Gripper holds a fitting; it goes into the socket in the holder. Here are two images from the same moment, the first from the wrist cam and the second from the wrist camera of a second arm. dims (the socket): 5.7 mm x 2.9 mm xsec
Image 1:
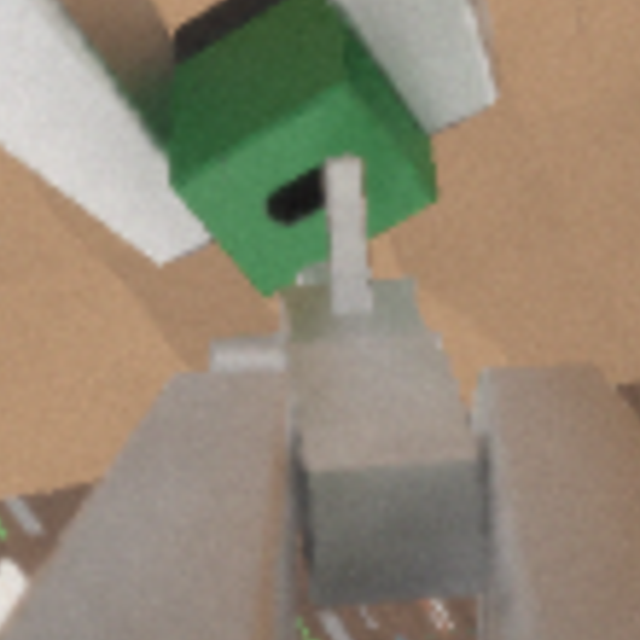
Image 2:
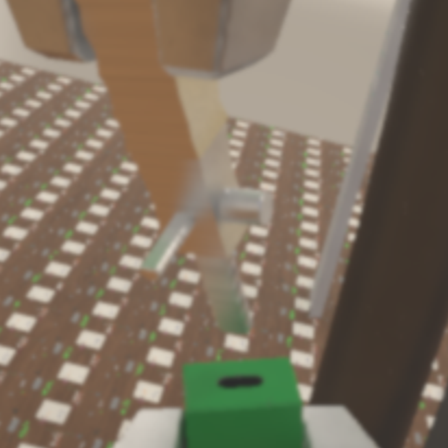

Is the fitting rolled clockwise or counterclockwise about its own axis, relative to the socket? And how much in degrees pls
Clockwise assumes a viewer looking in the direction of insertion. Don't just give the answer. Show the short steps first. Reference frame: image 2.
Across its tip, its midline runs from [220, 325] to [250, 330]
Matched to the socket, that would run from [219, 331] to [251, 323]
So it's rolled about 31° clockwise
So: Clockwise, 31°
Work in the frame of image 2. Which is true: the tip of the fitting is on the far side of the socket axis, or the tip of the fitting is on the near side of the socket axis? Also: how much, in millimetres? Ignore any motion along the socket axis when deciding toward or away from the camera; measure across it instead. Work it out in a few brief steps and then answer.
Image 2: tip at [235, 327], socket at [240, 381]
Image 1: tip at [334, 275], socket at [304, 196]
Let g be the gap along the axis, d the offset away from image 2's camera, and s the offset to the right in image 2
s ≈ -0.4 mm
In image 2 it looks 6.7 mm out along the axis: 0.86 g + 0.52 d = 6.7
In image 1 it looks 1.7 mm across the axis (right is positive): 0.46 d - 0.89 s = 1.7
Solving: g = 6.0 mm, d = 2.9 mm
So: Far side, 2.9 mm
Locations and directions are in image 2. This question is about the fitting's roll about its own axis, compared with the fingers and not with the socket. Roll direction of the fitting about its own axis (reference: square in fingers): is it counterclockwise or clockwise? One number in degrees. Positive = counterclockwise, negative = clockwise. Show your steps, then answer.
Across its tip, its midline runs from [220, 325] to [250, 330]
Square in the fingers, that would run from [221, 324] to [250, 330]
So it's rolled about 2° counterclockwise
So: +2
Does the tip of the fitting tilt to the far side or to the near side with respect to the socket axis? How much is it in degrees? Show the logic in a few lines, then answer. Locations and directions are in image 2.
If it were straight, the fitting would be seen about 62° from end-on
It's seen about 46° from end-on
Its tail end leans 62 - 46 = 16° to the near side, so its tip points to the far side
So: Far side, 16°
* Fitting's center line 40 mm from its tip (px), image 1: [382, 468]
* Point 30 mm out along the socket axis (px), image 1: [318, 478]
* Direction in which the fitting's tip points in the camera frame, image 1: [-0.05, -0.23, 0.97]
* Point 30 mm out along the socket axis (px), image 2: [234, 146]
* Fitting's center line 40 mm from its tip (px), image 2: [147, 36]
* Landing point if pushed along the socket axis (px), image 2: [236, 369]
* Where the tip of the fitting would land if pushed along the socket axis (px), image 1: [331, 225]
